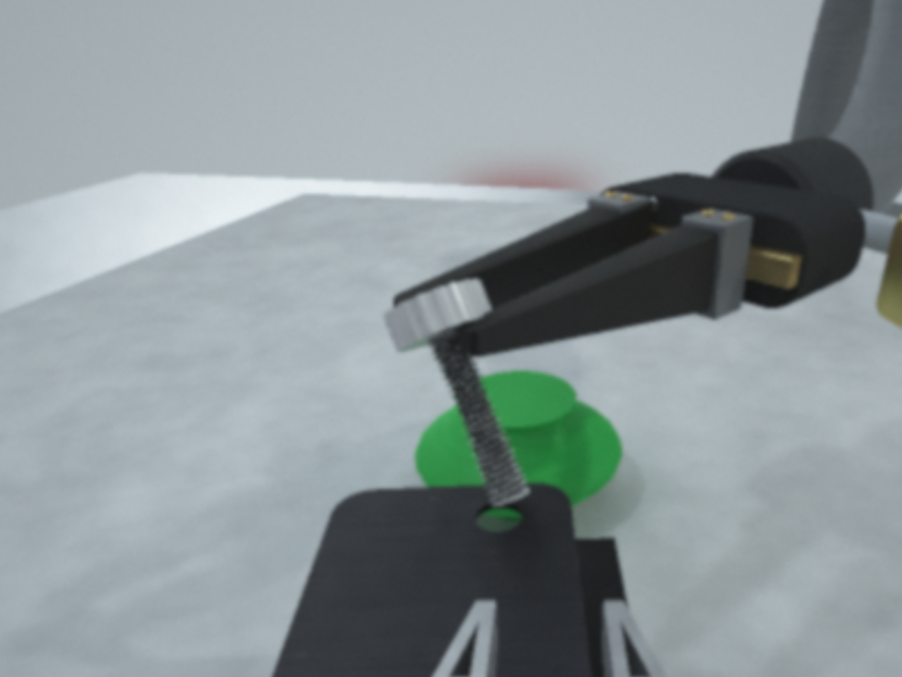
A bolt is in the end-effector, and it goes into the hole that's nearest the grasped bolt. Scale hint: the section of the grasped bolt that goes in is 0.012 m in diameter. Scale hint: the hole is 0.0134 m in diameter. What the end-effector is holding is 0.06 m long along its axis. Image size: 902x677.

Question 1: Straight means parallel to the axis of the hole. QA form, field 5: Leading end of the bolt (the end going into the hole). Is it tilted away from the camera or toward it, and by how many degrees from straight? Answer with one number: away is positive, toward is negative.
-27°

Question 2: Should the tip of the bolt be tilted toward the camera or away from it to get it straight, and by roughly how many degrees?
Away from the camera, 27°

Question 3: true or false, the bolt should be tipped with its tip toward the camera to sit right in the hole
false

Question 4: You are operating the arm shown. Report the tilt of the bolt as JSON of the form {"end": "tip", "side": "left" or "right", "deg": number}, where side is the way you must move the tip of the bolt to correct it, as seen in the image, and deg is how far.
{"end": "tip", "side": "left", "deg": 18}

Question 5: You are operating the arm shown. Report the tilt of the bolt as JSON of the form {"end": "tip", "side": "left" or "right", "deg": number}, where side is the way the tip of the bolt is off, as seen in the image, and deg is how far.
{"end": "tip", "side": "right", "deg": 18}

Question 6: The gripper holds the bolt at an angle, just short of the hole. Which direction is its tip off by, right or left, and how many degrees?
Right, 18 degrees

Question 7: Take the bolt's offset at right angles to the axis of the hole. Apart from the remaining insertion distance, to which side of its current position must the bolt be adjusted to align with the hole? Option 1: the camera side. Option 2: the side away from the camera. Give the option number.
1

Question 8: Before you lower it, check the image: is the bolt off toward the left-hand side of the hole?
No
